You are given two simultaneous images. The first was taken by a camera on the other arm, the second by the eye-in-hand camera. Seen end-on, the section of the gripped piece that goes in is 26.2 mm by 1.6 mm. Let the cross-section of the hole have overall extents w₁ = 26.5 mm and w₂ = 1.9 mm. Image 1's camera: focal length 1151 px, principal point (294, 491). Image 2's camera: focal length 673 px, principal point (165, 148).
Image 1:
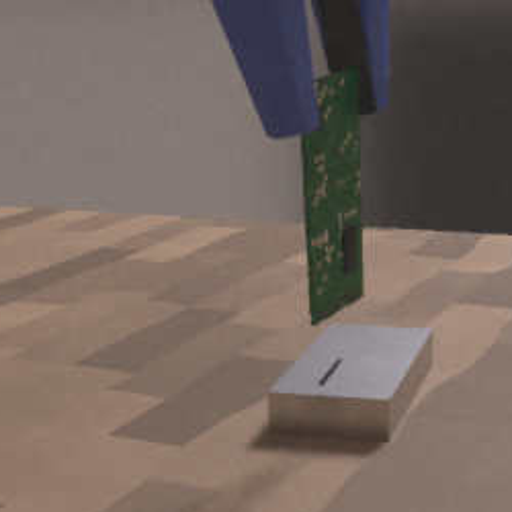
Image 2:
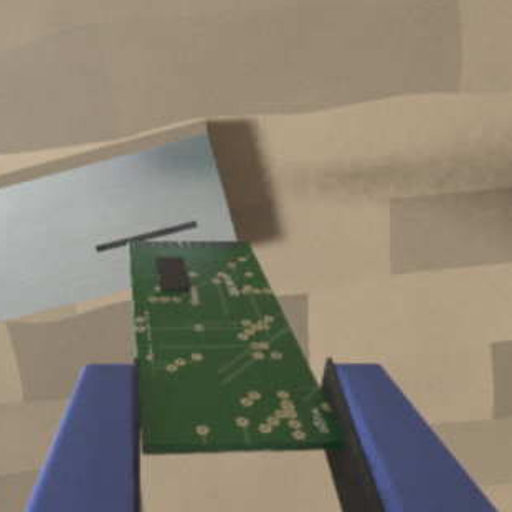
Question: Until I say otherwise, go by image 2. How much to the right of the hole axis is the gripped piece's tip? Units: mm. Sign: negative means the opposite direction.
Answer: +9.9
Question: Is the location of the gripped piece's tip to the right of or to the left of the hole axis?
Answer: right
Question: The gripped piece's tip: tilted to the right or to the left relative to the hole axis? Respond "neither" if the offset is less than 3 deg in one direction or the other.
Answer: left
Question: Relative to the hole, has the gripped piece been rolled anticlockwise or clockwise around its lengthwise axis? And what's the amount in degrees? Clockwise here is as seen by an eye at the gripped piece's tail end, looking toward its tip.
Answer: 18 deg clockwise
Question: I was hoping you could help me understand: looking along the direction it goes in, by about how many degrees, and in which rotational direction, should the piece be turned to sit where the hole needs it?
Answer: 18° counterclockwise
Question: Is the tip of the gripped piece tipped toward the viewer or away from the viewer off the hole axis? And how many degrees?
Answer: 1 deg away
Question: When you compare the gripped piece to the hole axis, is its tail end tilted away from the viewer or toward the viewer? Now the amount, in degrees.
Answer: 1 deg toward
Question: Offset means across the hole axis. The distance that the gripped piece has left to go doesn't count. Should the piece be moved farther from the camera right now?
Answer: Yes
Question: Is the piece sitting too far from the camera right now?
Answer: No
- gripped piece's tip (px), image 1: (337, 311)
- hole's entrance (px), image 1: (330, 371)
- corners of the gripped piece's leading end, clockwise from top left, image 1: (310, 325), (359, 296), (363, 297), (315, 326)
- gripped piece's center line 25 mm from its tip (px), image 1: (334, 223)
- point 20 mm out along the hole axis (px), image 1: (329, 305)
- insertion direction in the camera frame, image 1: [0.03, 0.92, 0.40]
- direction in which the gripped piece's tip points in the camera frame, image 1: [0.05, 0.88, 0.48]
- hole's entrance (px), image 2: (146, 236)
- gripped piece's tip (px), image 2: (188, 244)
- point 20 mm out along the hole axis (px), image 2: (143, 274)
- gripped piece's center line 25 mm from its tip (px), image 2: (204, 300)
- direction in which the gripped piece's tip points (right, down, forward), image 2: [-0.08, -0.28, 0.96]
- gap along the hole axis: 21.8 mm
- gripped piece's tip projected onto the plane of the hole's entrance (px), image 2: (186, 206)
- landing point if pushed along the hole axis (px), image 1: (338, 385)
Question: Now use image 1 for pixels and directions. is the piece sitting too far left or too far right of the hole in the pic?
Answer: too far right
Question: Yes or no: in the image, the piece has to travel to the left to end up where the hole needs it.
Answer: Yes
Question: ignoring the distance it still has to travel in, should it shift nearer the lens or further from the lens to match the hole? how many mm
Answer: further from the lens, 12.9 mm
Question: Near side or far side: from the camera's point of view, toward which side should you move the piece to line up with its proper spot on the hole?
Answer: Far side
